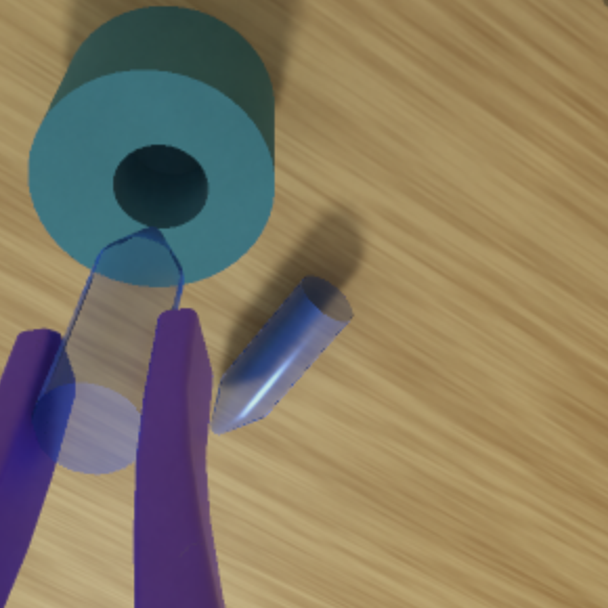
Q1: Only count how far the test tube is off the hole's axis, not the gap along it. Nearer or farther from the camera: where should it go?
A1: farther
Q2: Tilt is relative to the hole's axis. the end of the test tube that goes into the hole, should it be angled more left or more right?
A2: left
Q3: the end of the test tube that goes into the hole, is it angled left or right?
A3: right
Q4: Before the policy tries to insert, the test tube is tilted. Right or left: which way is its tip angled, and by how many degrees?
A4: Right, 3 degrees
